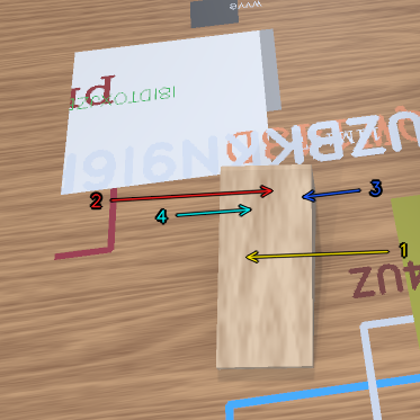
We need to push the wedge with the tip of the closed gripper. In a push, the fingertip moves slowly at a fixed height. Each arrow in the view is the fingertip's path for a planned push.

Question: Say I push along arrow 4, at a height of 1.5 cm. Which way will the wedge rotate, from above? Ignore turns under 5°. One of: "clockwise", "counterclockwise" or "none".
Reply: clockwise

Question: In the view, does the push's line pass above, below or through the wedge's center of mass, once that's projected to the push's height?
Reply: Above it

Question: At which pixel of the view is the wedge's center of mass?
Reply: [268, 246]

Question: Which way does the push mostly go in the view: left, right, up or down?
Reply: right

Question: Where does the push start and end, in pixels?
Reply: From [177, 215] to [249, 209]
